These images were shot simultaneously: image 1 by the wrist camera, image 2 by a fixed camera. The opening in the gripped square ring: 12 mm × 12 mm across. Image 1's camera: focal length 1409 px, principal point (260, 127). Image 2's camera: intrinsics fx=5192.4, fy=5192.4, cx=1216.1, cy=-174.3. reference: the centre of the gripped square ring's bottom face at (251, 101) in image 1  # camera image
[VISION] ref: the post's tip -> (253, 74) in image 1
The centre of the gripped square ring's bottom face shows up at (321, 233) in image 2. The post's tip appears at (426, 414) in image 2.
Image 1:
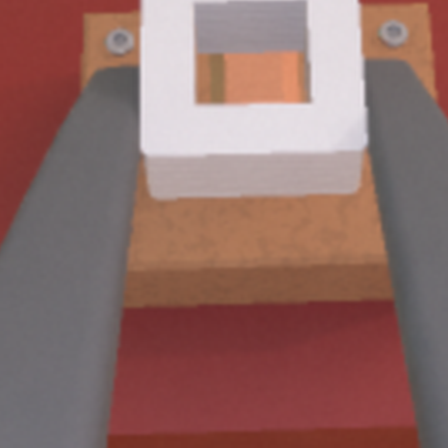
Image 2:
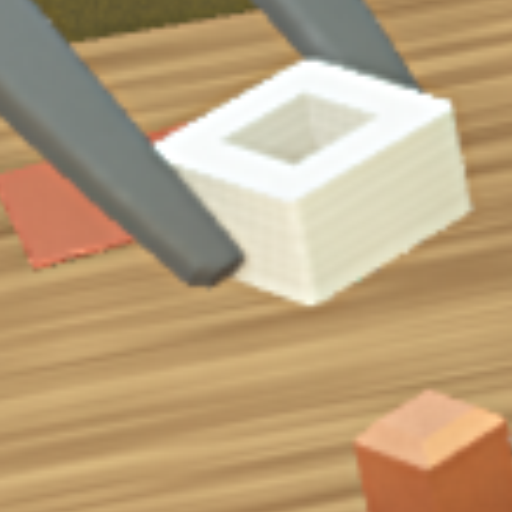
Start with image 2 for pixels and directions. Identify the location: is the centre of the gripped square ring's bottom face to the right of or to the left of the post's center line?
left
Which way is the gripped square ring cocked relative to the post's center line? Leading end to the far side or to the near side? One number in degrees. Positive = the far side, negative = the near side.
0.4
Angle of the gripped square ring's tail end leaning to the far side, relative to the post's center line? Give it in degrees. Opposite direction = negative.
-0.4
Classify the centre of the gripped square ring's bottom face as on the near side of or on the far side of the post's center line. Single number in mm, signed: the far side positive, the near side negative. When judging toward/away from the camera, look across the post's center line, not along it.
10
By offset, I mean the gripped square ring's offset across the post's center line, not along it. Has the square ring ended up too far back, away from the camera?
Yes
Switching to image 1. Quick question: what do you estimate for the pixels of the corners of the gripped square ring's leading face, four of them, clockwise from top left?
(149, 13), (348, 8), (359, 194), (149, 199)
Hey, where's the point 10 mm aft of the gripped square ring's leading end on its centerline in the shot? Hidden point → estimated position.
(251, 61)
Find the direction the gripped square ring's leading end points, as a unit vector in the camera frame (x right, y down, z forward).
[0.00, 0.40, 0.92]
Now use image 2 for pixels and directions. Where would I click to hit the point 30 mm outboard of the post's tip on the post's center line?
(377, 158)
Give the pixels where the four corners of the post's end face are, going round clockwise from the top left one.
(377, 421), (428, 389), (476, 406), (425, 439)
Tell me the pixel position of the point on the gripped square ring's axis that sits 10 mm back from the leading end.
(304, 148)
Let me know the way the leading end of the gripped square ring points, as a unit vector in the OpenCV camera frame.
[0.11, 0.90, 0.41]
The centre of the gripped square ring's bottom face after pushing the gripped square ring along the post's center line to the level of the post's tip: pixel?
(352, 384)
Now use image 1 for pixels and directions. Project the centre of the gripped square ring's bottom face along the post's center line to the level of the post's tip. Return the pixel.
(253, 162)
